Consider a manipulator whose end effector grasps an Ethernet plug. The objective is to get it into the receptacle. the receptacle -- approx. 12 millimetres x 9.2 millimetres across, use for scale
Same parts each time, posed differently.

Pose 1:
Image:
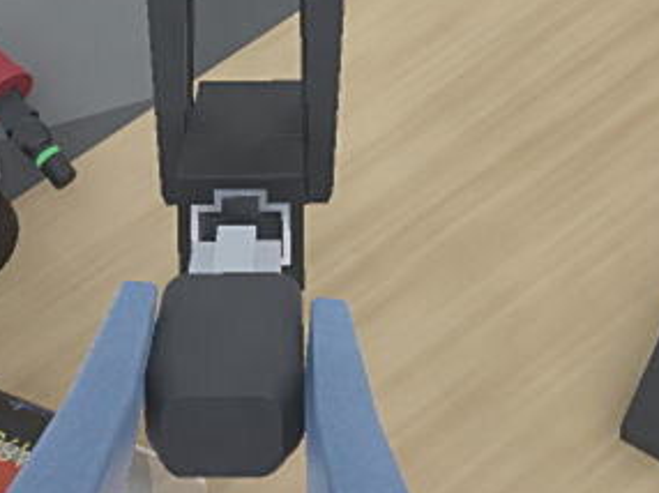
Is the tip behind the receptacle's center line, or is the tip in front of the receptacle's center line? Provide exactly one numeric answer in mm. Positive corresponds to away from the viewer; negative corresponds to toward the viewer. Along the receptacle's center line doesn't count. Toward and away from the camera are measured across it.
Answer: 0

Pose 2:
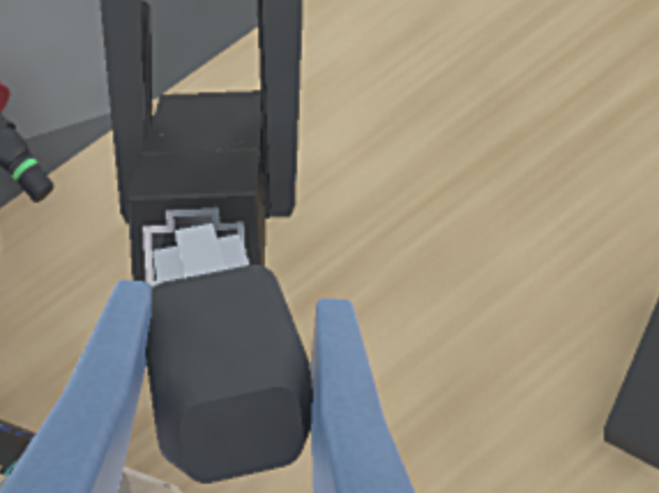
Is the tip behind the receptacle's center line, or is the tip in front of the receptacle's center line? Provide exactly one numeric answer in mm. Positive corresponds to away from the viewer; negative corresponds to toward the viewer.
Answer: -2

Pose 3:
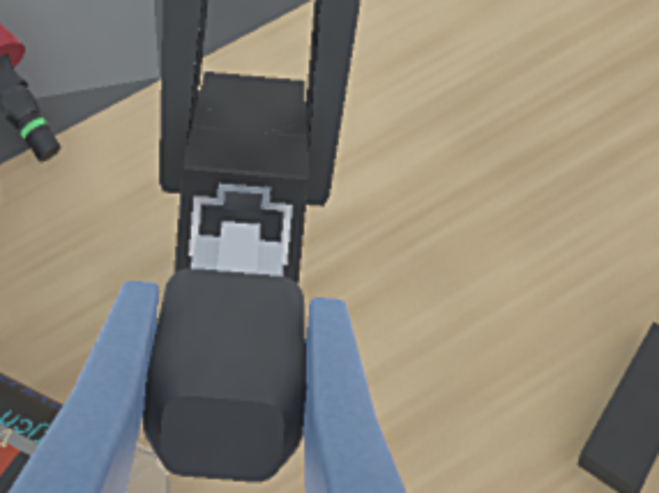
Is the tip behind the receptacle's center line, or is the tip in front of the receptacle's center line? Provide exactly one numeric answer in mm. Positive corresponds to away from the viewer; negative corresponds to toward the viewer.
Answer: 0
